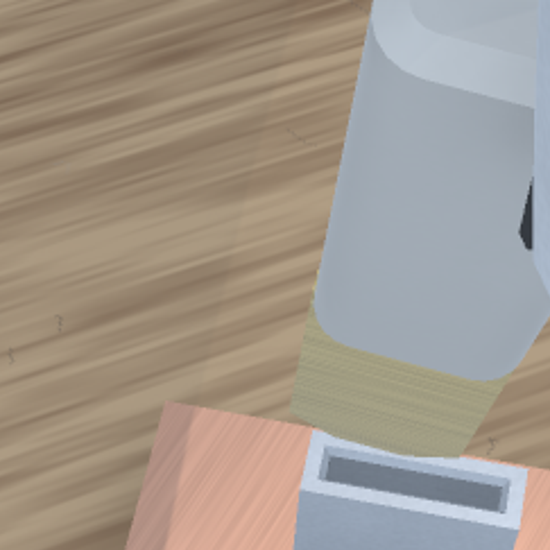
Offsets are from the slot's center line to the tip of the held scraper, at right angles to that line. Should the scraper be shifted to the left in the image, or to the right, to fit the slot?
It should be shifted to the right.
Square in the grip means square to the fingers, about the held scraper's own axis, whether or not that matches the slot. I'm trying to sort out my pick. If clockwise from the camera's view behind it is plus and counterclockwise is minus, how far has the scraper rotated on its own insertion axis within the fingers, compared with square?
33°
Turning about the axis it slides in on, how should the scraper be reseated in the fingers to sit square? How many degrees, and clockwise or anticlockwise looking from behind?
33 degrees anticlockwise
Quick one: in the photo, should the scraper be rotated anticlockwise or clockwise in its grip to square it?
It should be rotated anticlockwise in its grip.
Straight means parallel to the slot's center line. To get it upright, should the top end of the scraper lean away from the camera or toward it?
away
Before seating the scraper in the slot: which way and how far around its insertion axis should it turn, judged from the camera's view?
counterclockwise 4°
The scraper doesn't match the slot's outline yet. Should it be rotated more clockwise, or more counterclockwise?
It should be rotated more counterclockwise.
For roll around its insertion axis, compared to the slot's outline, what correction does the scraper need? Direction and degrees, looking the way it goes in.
Counterclockwise 4°
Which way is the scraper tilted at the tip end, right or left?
Left
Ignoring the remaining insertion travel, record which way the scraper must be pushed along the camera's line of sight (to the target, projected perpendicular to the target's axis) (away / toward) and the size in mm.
Away, 2.2 mm
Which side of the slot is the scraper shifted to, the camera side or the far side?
The camera side, 2.2 mm.
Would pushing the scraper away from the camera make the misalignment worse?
No
